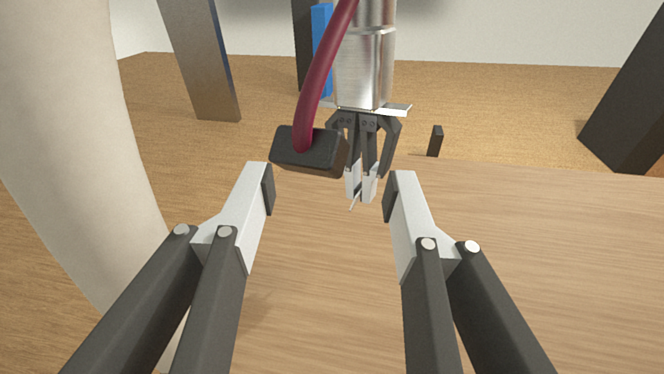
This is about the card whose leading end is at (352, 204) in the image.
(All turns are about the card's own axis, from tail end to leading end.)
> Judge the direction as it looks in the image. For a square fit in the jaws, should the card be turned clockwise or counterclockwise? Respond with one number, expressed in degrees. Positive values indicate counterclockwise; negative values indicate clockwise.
18.6

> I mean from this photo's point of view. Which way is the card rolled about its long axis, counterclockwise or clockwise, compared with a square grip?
Clockwise
